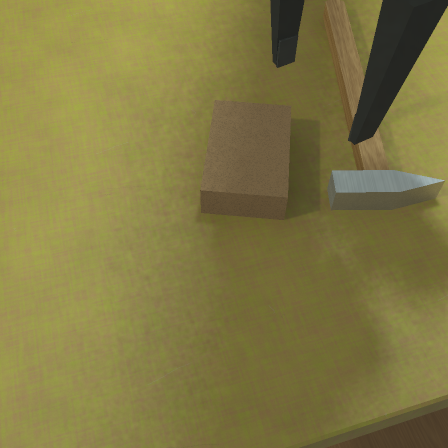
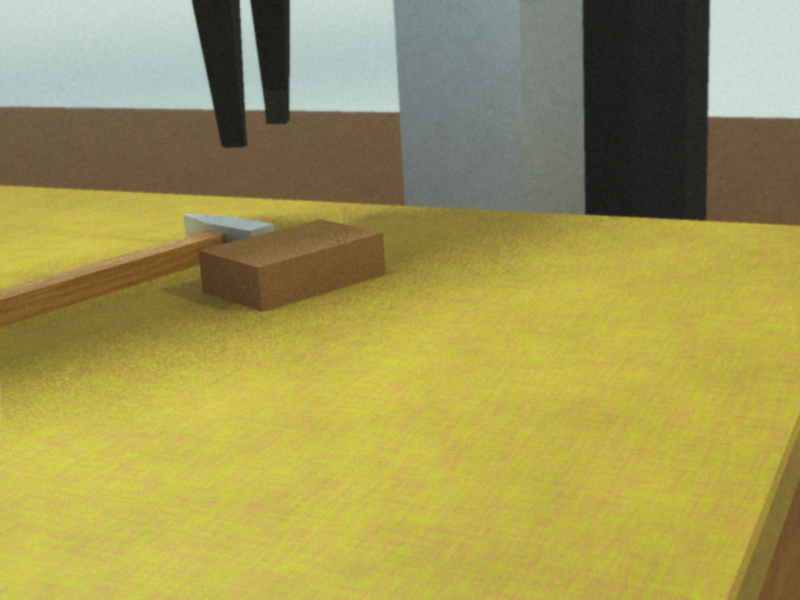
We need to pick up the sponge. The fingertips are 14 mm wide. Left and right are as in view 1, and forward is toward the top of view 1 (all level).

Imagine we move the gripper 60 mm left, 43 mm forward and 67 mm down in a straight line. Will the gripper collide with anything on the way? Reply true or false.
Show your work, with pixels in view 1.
Path of the gripper's tip: (319, 98) to (224, 127)
Height above the table: 86 mm to 19 mm
After 90 mm, a finger hits the sponge at (268, 154).
Answer: true
